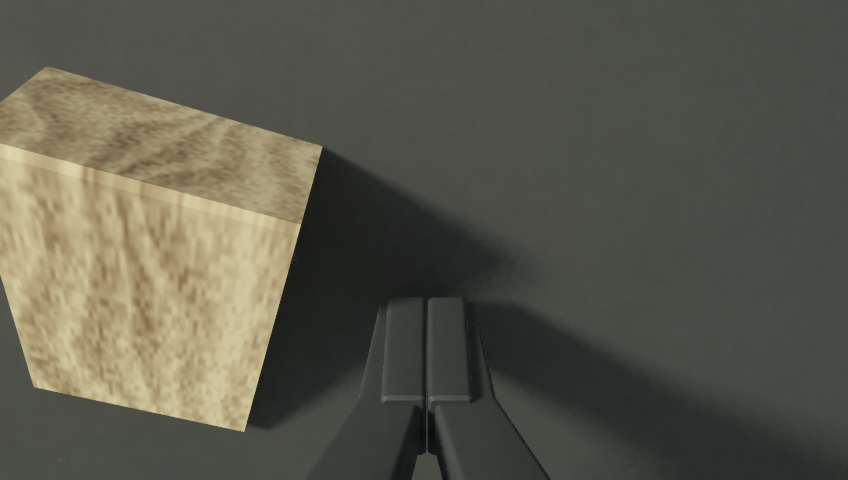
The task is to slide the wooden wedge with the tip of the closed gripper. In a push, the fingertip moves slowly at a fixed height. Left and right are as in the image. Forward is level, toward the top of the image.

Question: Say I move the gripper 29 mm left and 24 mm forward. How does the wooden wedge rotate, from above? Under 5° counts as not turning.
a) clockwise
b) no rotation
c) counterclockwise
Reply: c
